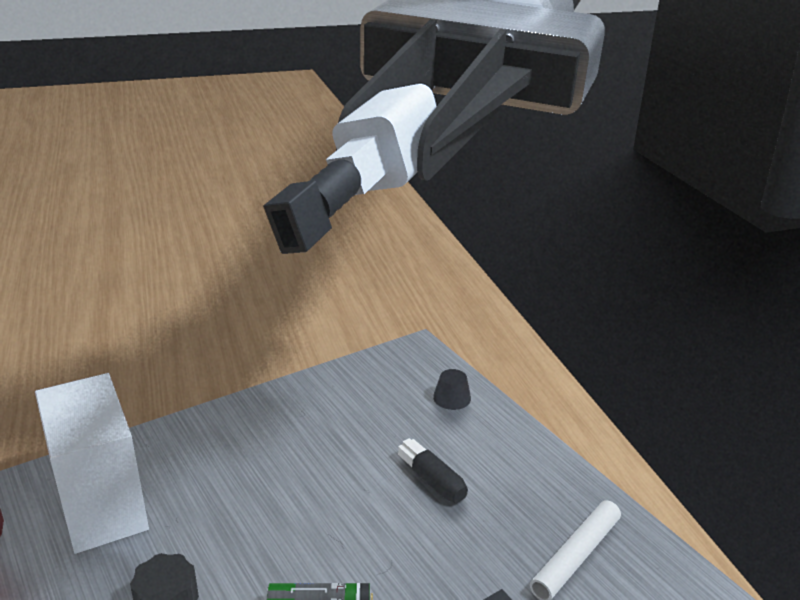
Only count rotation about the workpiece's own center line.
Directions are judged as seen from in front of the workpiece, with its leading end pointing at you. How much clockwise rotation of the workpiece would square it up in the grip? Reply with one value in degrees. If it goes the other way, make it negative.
20
